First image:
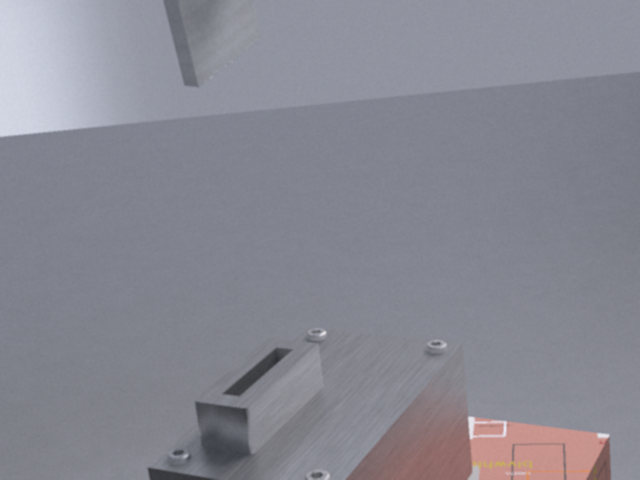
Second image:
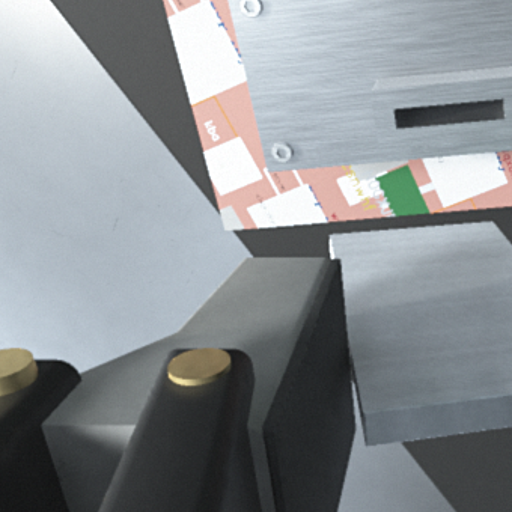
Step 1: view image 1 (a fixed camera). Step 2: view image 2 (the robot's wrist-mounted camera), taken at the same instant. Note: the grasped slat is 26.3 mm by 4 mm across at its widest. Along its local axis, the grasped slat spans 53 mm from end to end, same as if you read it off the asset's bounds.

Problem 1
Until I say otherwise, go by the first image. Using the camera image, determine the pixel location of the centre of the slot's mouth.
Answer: [258, 370]
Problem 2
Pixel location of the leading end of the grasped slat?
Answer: [224, 61]
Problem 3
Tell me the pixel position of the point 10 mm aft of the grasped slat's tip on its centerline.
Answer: [215, 21]
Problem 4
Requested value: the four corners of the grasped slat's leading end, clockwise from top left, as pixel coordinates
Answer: [184, 86], [248, 37], [261, 38], [198, 87]
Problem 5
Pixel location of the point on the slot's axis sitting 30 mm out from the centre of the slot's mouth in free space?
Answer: [242, 257]
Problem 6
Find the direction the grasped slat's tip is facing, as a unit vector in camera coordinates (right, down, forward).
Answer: [0.17, 0.83, 0.53]
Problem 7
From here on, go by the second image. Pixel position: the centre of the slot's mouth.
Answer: [449, 114]
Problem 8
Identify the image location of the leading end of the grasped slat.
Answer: [413, 239]
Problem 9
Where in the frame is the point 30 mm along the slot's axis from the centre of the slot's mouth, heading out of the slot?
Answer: [445, 150]
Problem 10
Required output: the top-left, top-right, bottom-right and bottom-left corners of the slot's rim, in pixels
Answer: [393, 109], [503, 98], [505, 119], [396, 129]
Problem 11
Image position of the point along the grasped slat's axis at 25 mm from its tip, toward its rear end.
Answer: [442, 300]
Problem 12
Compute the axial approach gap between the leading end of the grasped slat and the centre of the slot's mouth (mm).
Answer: 76.7
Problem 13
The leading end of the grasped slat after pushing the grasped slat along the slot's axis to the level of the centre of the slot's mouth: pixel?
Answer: [434, 116]
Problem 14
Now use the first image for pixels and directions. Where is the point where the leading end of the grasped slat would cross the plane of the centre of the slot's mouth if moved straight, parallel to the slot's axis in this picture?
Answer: [265, 364]
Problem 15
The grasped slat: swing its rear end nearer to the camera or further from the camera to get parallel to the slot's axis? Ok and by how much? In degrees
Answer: 13° further
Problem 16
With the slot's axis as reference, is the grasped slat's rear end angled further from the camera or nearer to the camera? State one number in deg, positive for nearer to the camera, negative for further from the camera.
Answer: +13
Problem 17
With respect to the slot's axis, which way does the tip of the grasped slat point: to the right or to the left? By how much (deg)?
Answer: 5° right
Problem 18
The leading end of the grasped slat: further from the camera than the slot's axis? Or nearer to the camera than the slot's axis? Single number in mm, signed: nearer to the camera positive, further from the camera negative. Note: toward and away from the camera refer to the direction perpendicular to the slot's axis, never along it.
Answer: -3.2
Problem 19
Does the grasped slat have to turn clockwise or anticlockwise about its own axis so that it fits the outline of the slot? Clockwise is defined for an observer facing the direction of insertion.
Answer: Anticlockwise
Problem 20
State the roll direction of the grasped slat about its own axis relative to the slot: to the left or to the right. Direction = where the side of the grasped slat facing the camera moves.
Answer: Left
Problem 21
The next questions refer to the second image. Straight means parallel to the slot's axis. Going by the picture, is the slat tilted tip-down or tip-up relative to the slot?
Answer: tip-down
